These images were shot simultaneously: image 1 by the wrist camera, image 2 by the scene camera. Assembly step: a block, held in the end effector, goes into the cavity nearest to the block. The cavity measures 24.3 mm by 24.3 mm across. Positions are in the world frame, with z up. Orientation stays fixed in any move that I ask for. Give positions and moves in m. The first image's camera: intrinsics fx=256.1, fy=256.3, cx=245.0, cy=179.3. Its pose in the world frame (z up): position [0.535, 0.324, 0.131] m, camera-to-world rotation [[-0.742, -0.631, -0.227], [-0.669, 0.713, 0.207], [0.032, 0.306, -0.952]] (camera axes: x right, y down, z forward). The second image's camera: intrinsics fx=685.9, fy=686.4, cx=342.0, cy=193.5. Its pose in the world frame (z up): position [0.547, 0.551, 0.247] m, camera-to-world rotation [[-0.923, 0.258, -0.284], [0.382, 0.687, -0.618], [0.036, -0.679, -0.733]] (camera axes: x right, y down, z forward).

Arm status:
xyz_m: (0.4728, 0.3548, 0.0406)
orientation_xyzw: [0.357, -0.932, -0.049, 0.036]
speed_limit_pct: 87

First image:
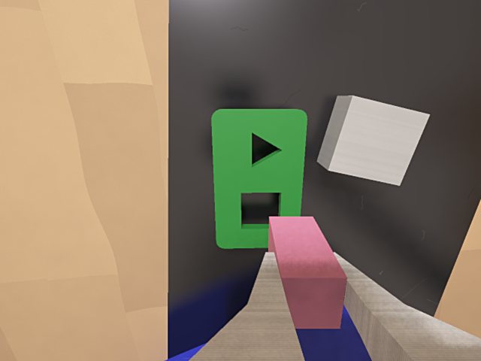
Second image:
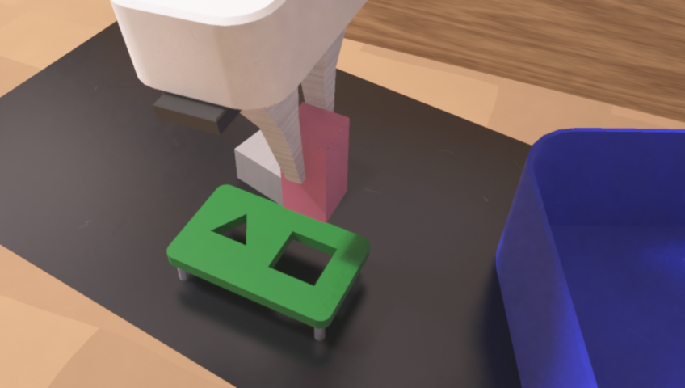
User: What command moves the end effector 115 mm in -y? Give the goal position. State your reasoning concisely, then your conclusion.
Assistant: Now at (0.4728, 0.3548, 0.0406)
Move by (0.0000, -0.1150, 0.0000)
x: 0.4728 + 0.0000 = 0.4728
y: 0.3548 - 0.1150 = 0.2398
z: 0.0406 + 0.0000 = 0.0406
Answer: (0.4728, 0.2398, 0.0406)
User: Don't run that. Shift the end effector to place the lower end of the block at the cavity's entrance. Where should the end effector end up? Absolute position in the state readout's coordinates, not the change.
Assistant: (0.4818, 0.3628, 0.0111)
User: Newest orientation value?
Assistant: [0.357, -0.932, -0.049, 0.036]
